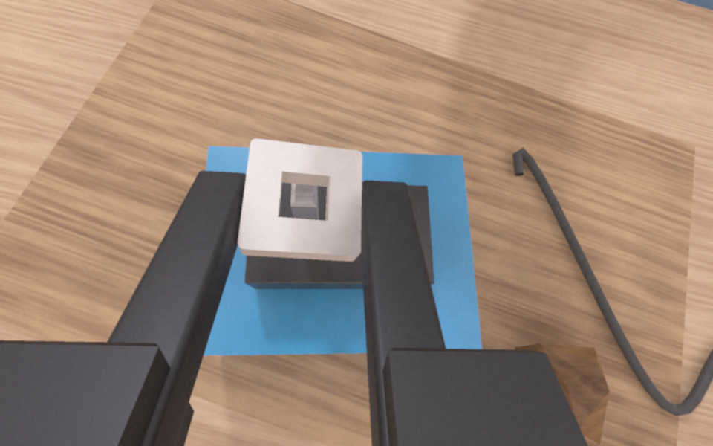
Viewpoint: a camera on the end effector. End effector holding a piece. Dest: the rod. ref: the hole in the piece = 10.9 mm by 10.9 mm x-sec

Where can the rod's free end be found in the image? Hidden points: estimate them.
[304, 193]
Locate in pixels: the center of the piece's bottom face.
[303, 205]
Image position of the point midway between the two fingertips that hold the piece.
[305, 191]
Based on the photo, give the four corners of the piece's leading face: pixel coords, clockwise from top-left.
[253, 151], [357, 162], [355, 262], [240, 255]
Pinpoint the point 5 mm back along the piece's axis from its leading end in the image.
[304, 197]
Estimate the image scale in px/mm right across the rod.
4.0
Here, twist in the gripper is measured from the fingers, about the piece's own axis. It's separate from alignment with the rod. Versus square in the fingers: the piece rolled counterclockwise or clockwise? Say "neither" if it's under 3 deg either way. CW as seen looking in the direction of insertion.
neither
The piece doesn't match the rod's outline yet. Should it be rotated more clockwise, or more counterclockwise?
It should be rotated more counterclockwise.
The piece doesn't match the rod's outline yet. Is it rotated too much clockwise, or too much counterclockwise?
It's rotated too much clockwise.
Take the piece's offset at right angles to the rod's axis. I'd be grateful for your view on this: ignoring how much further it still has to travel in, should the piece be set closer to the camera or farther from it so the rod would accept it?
farther
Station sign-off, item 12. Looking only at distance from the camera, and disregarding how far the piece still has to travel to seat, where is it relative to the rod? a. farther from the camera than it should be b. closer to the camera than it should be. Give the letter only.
b
